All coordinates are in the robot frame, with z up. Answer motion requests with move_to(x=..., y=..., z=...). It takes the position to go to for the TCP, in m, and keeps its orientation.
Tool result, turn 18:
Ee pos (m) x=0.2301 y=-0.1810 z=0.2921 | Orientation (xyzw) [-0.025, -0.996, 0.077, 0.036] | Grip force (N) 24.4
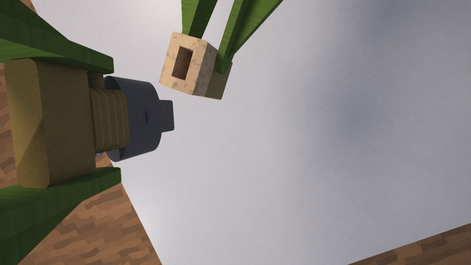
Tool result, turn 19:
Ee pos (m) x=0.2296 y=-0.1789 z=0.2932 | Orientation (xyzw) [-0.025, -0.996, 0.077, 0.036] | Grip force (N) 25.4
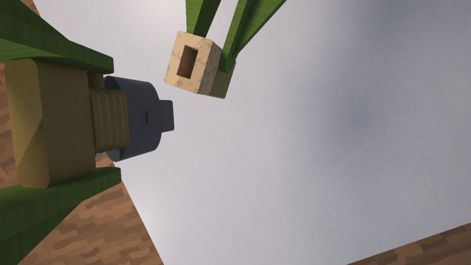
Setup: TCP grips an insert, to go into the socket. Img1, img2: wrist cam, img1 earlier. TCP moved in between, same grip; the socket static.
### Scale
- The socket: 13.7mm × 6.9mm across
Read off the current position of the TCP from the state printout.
x=0.2296 y=-0.1789 z=0.2932
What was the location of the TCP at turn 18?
x=0.2301 y=-0.1810 z=0.2921
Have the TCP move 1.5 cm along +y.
move_to(x=0.2296, y=-0.1639, z=0.2932)
